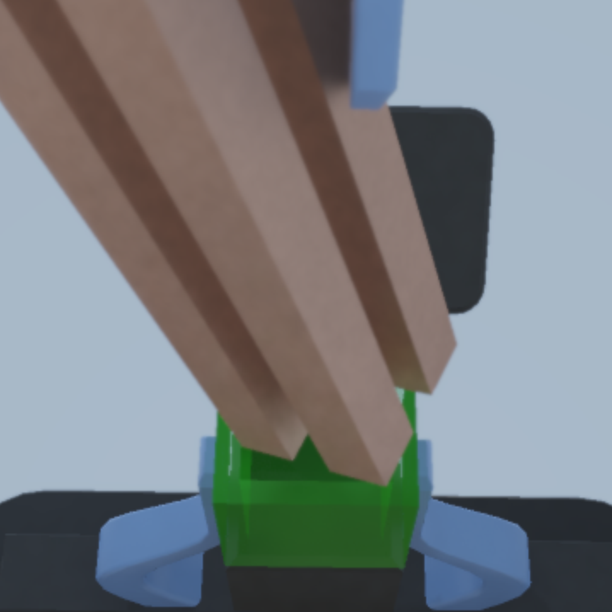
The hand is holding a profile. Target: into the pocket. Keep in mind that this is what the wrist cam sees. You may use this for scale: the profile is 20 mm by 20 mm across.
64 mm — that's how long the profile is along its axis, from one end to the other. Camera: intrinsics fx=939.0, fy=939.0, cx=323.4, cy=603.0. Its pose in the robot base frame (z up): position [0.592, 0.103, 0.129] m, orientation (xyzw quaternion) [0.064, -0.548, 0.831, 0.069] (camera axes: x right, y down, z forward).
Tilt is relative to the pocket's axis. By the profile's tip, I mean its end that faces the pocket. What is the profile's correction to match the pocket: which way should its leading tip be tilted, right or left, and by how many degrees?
Left, 19 degrees

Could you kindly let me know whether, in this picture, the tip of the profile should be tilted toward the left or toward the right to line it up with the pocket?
The tip should be tilted toward the left.

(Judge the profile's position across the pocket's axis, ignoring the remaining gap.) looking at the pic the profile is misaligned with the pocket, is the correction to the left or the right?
to the left

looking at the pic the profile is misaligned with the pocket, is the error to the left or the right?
to the right

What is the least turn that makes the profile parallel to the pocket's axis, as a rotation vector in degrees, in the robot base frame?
[-1, 1, 19]

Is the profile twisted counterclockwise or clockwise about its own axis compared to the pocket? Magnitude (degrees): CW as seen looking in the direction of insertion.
clockwise, 26 degrees

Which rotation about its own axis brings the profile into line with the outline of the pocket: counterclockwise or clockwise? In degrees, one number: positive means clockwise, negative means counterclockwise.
-26

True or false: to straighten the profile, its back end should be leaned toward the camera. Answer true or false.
true

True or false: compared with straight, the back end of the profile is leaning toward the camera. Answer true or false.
false

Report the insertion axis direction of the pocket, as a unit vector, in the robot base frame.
[-0.02, -1.00, 0.04]

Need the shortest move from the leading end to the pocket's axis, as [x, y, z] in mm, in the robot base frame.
[4.8, 0.2, 6.0]

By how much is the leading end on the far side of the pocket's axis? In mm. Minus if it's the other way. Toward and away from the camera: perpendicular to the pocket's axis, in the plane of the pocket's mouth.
-6.6

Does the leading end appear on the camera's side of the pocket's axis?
yes

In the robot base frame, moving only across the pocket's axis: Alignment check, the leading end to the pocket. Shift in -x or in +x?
+x
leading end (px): (348, 396)
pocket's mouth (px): (316, 414)
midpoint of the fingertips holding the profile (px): (172, 87)
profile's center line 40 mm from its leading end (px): (209, 110)
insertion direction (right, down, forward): [-0.02, 0.36, 0.93]
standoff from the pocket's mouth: 14.9 mm
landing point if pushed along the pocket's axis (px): (343, 458)
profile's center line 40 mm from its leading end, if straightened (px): (368, 114)
